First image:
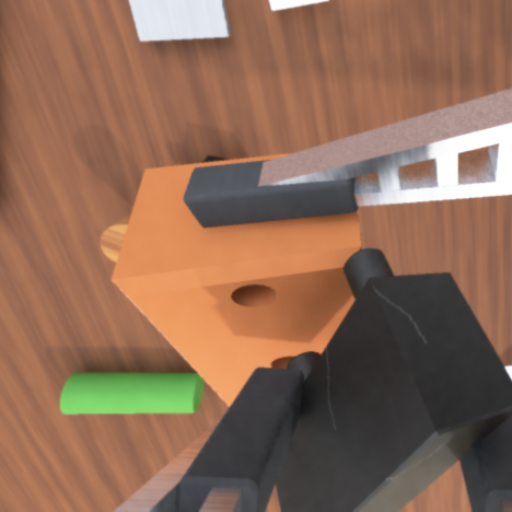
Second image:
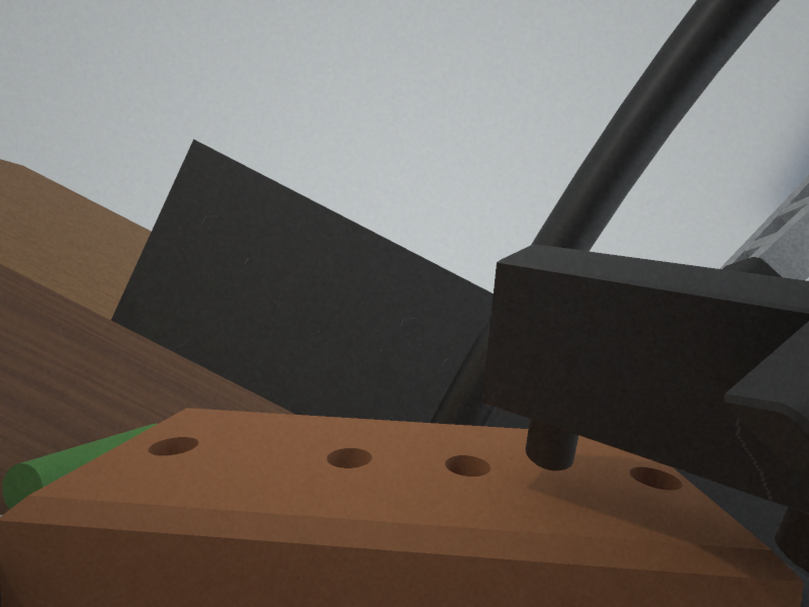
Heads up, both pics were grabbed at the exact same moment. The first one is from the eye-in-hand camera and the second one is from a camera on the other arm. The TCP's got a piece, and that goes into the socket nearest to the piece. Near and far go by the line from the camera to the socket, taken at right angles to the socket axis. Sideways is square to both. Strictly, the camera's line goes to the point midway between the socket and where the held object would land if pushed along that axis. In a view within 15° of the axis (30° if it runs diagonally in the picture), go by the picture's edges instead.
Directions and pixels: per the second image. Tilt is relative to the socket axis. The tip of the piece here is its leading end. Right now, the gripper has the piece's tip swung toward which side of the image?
Left
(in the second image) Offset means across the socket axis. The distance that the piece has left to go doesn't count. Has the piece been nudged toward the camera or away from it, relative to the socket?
Toward it
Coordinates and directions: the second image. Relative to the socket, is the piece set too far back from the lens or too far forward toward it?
Too far forward toward the lens, 7.5 mm.
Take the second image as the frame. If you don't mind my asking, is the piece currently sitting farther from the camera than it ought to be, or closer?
closer
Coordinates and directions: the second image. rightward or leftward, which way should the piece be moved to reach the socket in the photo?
leftward
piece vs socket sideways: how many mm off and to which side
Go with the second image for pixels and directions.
14.3 mm, right
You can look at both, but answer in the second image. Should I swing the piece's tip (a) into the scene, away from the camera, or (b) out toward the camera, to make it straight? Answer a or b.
b
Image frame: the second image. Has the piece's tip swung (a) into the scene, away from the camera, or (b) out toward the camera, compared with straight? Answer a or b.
a
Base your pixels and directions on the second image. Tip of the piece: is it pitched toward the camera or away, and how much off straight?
Away, 13°
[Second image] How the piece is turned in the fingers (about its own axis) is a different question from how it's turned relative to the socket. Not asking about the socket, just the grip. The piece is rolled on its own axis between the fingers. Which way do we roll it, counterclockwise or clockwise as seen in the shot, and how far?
Counterclockwise, 23°
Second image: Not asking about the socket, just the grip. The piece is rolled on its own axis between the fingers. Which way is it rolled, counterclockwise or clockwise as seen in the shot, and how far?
Clockwise, 23°
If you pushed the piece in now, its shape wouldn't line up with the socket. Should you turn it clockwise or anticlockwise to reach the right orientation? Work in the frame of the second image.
Turn it anticlockwise.
